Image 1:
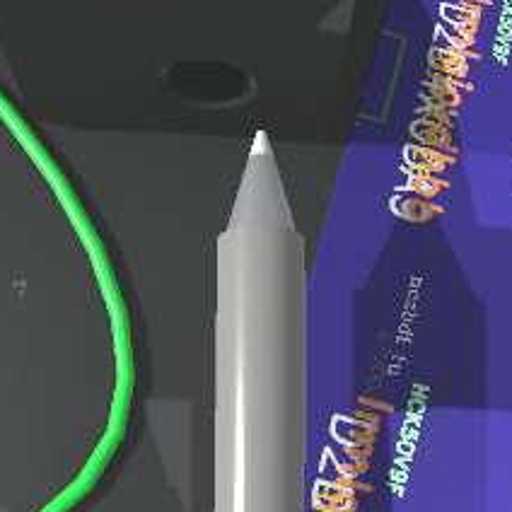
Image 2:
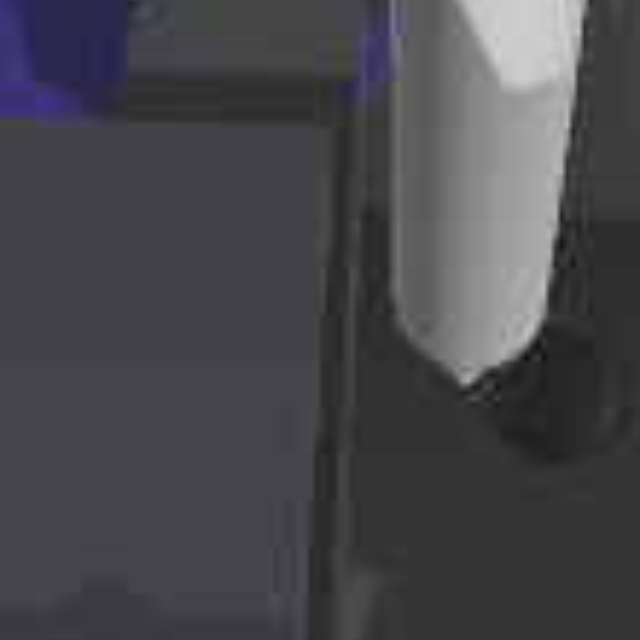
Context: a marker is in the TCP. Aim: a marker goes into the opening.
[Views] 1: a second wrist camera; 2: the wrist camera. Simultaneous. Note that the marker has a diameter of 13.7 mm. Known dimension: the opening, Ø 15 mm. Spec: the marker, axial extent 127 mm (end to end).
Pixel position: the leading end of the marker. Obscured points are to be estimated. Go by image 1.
(261, 132)

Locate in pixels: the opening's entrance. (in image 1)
(206, 85)

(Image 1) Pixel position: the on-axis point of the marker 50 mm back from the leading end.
(260, 425)

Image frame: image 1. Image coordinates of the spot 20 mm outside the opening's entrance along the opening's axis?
(195, 186)

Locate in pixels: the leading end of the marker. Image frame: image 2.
(464, 377)

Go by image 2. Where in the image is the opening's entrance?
(551, 387)

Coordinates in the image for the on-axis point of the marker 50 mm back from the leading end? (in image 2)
(478, 149)

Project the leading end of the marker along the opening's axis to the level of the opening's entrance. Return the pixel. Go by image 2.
(454, 411)

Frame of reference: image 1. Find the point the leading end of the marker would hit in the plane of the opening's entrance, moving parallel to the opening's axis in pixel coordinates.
(266, 81)

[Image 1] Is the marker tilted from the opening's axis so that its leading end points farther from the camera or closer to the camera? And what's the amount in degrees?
closer, 0.4°

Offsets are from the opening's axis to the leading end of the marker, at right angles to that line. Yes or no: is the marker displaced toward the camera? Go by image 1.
Yes

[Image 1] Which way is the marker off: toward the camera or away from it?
Toward the camera, 3 mm.

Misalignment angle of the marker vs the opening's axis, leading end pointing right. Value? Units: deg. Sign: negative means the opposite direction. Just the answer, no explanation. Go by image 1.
-4.5

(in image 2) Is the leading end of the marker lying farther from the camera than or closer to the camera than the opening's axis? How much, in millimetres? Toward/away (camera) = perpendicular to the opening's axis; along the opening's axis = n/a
closer, 6 mm

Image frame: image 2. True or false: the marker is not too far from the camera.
True
